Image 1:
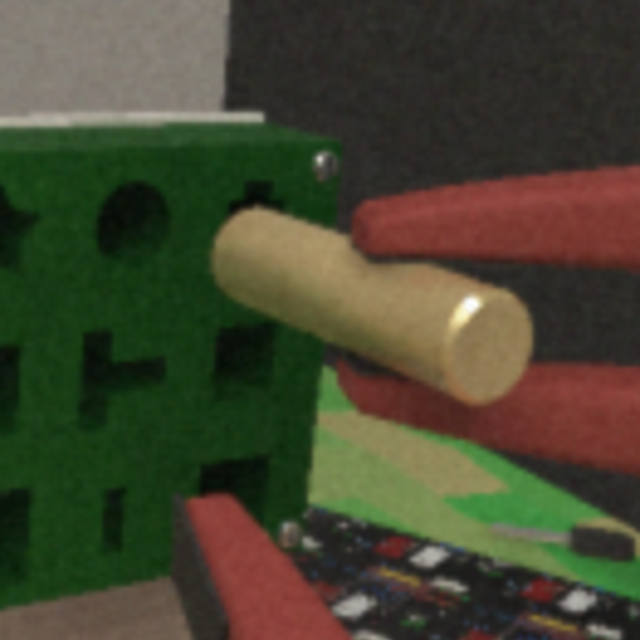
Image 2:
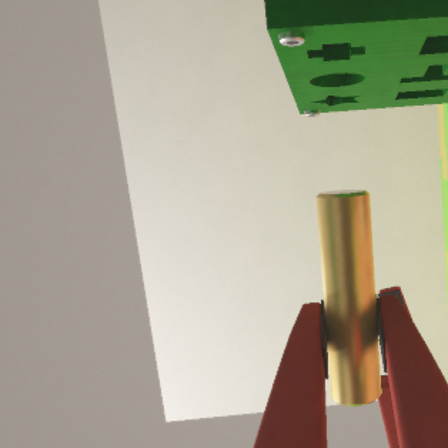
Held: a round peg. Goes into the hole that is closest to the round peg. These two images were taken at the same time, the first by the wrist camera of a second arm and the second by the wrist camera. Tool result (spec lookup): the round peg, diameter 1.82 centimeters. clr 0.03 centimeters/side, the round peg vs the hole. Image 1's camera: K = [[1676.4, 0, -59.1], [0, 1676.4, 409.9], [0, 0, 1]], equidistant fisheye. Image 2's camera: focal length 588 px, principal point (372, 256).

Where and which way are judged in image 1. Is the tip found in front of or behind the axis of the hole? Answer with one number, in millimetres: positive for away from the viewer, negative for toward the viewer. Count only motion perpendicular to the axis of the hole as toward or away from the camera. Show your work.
Image 1: tip at (250, 254), hole at (133, 225)
Image 2: tip at (342, 191), hole at (337, 80)
Let g be the gap along the axis, d the offset away from image 1's camera, and s the offset downward in image 1
s ≈ -2.0 mm
In image 1 it looks 22.9 mm out along the axis: 0.59 g + 0.81 d = 22.9
In image 2 it looks 35.7 mm out along the axis: 0.97 g - 0.22 d + 0.07 s = 35.7
Solving: g = 37.2 mm, d = 1.2 mm
Answer: +1.2

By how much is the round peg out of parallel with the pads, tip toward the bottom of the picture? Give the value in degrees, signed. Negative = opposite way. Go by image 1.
+2

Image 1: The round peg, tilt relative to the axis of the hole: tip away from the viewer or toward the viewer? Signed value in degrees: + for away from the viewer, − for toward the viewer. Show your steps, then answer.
Tip at (250, 254)
50 mm back along its center line: (404, 314)
If it were straight, that would be at (432, 317)
The difference has a component of 25.2 px toward the viewer
At about 4.11 px/mm, that's 25.2 / 4.11 = 6.1 mm
Its rear end leans asin(6.1 / 50) = 7° that way, so its tip points away from the viewer
Answer: +7
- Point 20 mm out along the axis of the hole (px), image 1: (189, 244)
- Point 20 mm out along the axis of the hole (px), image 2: (342, 140)
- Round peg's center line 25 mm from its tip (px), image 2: (347, 264)
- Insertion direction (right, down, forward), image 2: [-0.08, -0.99, -0.06]
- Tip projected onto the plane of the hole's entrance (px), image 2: (332, 79)
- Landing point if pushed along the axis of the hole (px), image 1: (140, 217)
